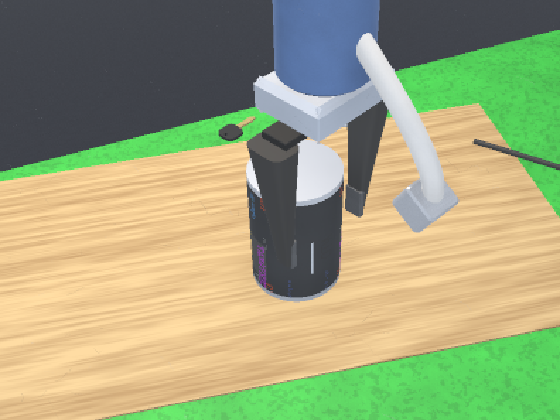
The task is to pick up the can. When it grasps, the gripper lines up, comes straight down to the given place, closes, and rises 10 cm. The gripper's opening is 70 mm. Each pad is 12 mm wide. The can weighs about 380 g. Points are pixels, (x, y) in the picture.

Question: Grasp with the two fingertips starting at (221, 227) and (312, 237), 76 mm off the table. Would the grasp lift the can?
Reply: No.
